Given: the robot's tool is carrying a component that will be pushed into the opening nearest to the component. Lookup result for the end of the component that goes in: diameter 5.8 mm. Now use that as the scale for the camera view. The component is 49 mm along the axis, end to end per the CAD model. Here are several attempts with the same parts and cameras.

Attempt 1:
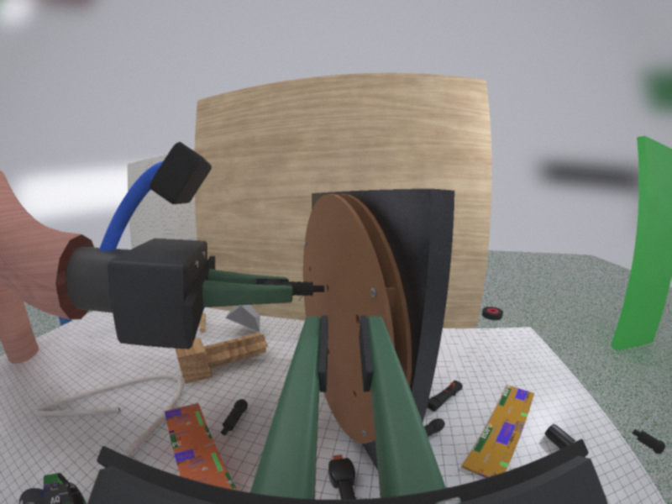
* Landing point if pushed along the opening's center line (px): (327, 288)
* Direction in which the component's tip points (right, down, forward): [0.96, 0.04, 0.27]

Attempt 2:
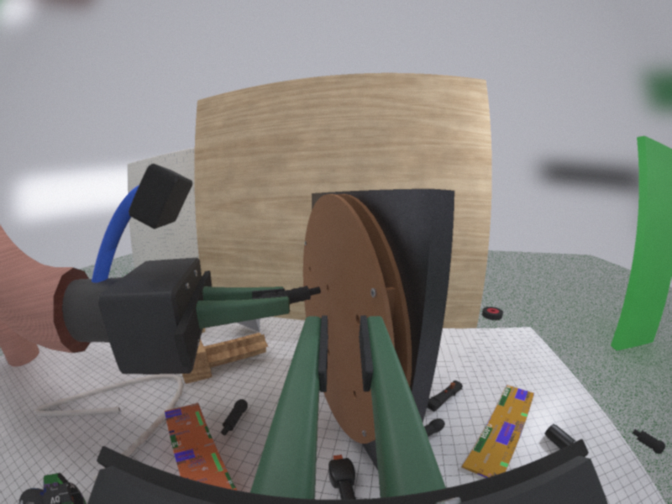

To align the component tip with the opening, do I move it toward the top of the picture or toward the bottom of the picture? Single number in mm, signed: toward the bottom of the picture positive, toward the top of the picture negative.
-0.5
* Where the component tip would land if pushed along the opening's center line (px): (328, 289)
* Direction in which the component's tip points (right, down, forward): [0.91, -0.17, 0.37]

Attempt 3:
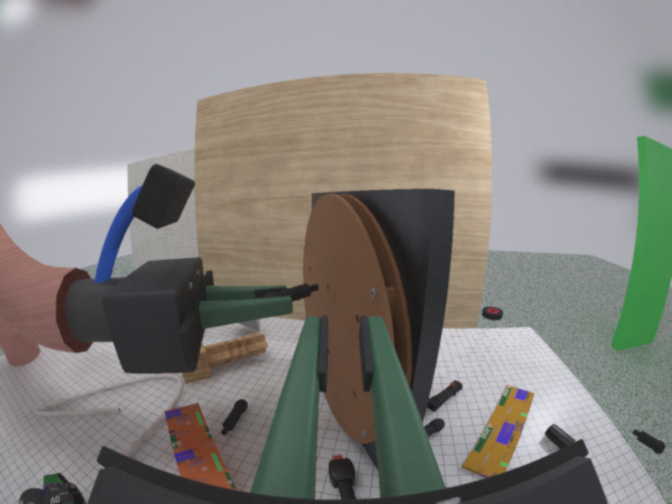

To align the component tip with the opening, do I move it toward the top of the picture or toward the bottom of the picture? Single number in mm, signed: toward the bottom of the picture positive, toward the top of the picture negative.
2.2
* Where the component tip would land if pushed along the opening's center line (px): (324, 286)
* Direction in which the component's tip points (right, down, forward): [0.78, -0.18, 0.60]

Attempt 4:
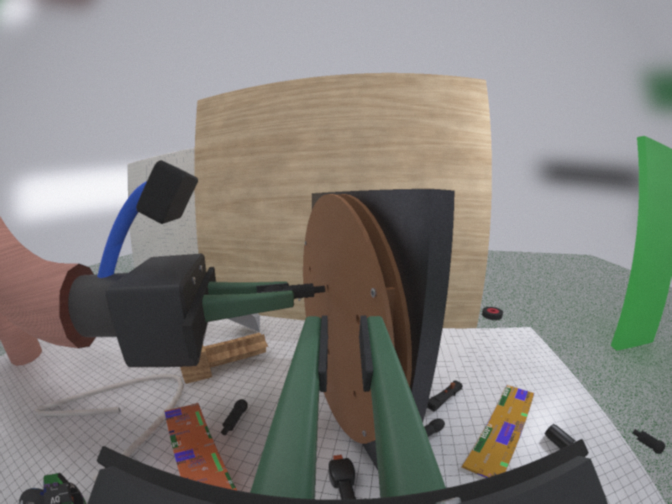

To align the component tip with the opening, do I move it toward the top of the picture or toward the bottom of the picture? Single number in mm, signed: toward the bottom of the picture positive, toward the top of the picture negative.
0.0
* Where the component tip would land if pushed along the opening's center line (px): (327, 288)
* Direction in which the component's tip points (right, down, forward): [0.95, -0.07, 0.31]

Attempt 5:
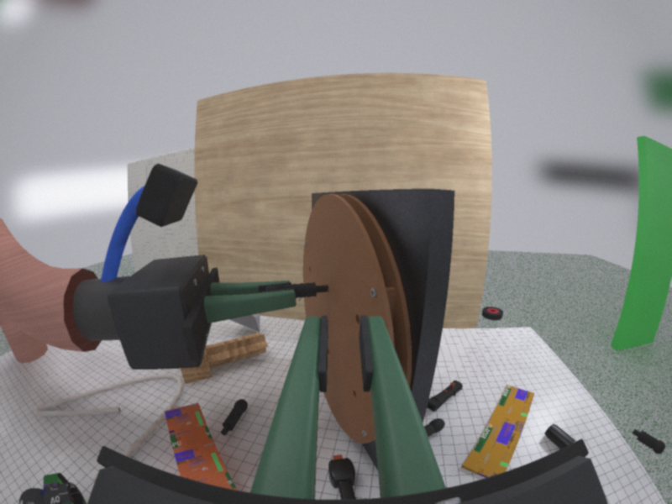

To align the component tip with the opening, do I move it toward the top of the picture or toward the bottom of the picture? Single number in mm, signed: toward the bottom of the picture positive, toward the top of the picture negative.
0.1
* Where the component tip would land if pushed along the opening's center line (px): (327, 288)
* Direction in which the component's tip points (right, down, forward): [0.94, -0.04, 0.35]

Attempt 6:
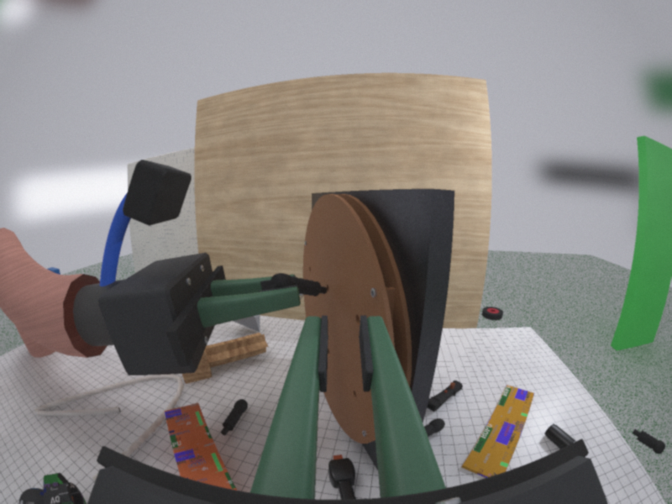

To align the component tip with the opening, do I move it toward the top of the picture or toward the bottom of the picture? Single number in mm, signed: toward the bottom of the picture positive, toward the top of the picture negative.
-1.3
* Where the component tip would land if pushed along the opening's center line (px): (329, 289)
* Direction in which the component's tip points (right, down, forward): [0.67, 0.22, 0.71]

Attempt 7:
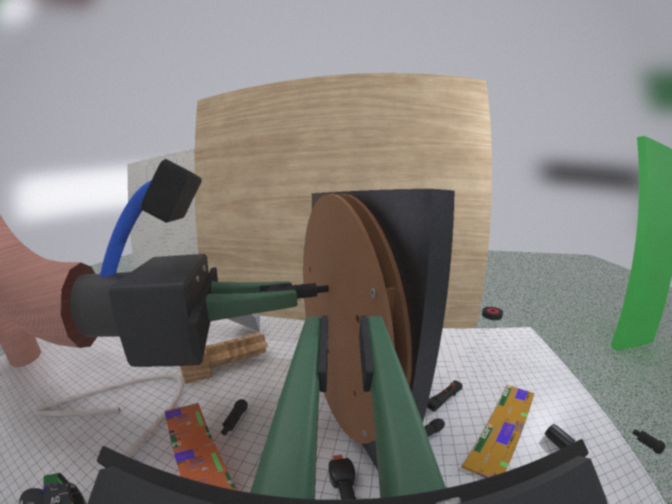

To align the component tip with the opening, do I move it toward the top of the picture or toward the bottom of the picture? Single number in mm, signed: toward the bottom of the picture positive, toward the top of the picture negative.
0.0
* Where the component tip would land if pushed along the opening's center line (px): (327, 288)
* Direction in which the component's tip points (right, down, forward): [0.95, -0.07, 0.30]

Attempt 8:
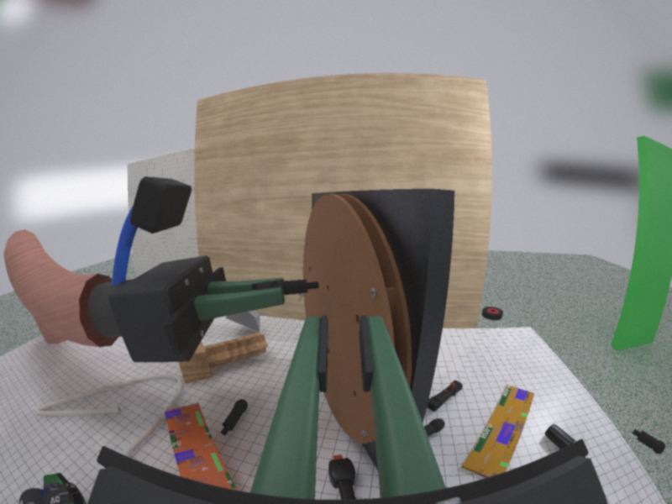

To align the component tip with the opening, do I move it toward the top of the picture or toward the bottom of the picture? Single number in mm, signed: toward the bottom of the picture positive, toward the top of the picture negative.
3.8
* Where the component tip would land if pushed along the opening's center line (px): (326, 284)
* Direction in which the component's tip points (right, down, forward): [0.95, -0.06, 0.30]
